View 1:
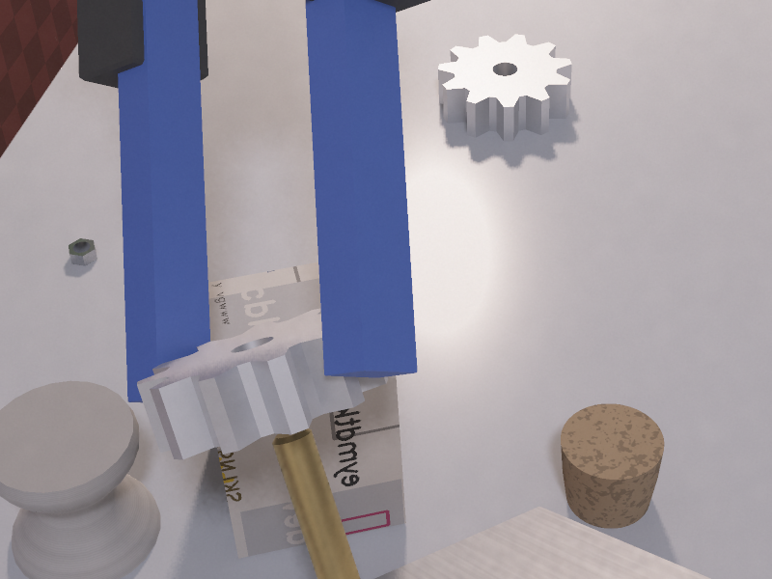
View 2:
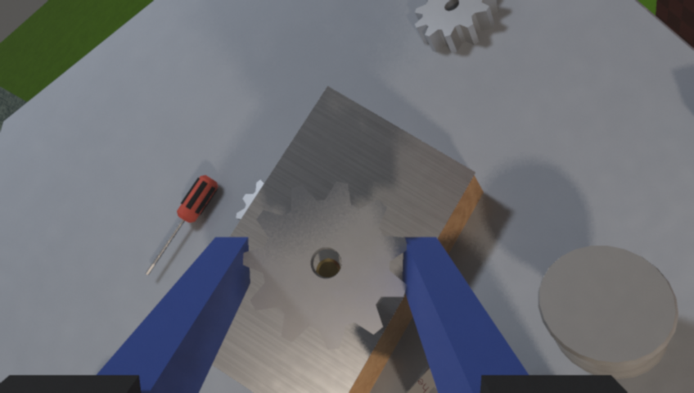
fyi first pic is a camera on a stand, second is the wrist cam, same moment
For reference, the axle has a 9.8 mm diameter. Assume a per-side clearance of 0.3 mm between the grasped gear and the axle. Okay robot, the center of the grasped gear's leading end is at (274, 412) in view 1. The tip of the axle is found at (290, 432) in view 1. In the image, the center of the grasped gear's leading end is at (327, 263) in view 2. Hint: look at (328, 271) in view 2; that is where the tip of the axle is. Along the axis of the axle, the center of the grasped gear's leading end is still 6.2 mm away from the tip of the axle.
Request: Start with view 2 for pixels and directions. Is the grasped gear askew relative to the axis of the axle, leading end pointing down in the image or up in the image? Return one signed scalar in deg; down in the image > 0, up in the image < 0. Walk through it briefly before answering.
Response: Leading end at (327, 263)
10 mm back along its center line: (326, 263)
If it were straight, that would be at (326, 263)
The difference has a component of 0.0 px up in the image
At about 2.89 px/mm, that's 0.0 / 2.89 = 0.0 mm
Its rear end leans asin(0.0 / 10) = 0° that way
Answer: 0
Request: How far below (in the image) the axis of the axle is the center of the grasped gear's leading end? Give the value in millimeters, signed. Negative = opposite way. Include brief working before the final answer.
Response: Leading end at (327, 263), axle at (328, 271)
Gap along the axis ≈ 6.2 mm
Pushed straight on, it lands at (327, 263)
Its miss has a component of 7.8 px up in the image
Scale that way ≈ 2.63 px/mm
Offset = 7.8 / 2.63 = 3.0 mm
Answer: -3.0
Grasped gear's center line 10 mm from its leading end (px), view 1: (261, 372)
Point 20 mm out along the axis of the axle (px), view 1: (263, 352)
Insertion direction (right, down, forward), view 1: [0.30, 0.94, 0.14]
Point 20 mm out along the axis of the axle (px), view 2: (327, 271)
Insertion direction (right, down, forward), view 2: [0.00, 0.16, 0.99]
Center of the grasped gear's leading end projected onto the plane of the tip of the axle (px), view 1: (283, 436)
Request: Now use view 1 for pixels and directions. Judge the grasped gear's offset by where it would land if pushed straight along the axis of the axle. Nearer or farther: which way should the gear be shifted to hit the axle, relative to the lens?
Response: Farther
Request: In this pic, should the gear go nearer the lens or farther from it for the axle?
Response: Farther
